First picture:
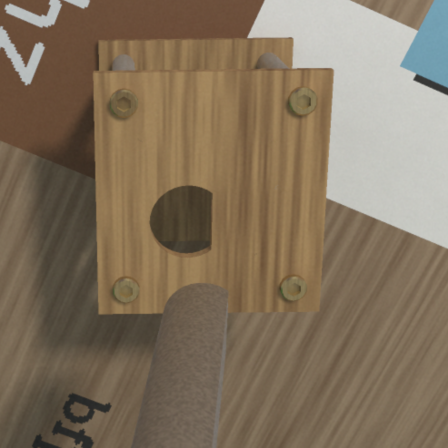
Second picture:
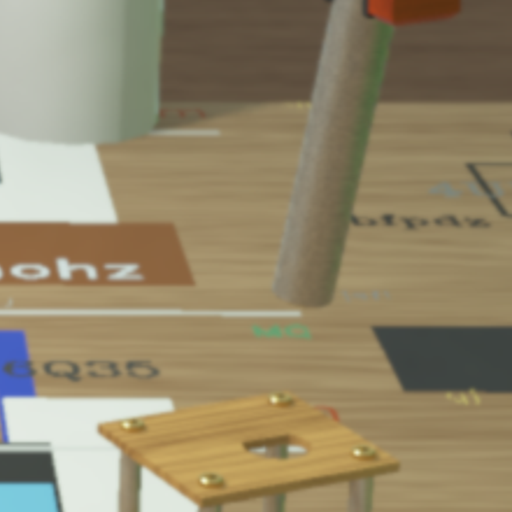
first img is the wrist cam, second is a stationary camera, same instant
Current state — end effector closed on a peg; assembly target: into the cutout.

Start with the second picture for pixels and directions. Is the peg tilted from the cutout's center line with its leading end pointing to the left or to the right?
left

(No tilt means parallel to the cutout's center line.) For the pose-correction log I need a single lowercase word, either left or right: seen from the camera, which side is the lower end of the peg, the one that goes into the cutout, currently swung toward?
left

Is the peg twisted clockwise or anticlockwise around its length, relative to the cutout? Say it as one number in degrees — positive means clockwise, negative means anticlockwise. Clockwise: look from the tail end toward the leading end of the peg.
0.7

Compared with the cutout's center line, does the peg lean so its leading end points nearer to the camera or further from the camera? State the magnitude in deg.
5.5° further

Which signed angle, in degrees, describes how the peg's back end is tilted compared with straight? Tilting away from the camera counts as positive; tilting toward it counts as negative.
-5.5°

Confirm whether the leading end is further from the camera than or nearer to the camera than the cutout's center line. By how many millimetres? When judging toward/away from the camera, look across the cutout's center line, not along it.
2.6 mm further
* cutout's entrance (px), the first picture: (188, 222)
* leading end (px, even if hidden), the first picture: (204, 317)
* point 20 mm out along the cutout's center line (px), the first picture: (196, 261)
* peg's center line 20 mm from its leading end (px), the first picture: (193, 388)
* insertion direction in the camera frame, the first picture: [0.00, -0.31, 0.95]
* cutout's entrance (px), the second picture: (276, 445)
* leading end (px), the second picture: (301, 295)
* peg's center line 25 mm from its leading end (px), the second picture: (325, 187)
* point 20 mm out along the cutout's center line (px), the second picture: (281, 357)
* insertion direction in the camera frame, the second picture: [-0.01, 0.96, 0.29]
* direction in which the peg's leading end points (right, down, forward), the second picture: [-0.13, 0.91, 0.40]
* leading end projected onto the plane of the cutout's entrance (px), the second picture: (293, 442)
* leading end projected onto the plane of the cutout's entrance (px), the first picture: (189, 243)
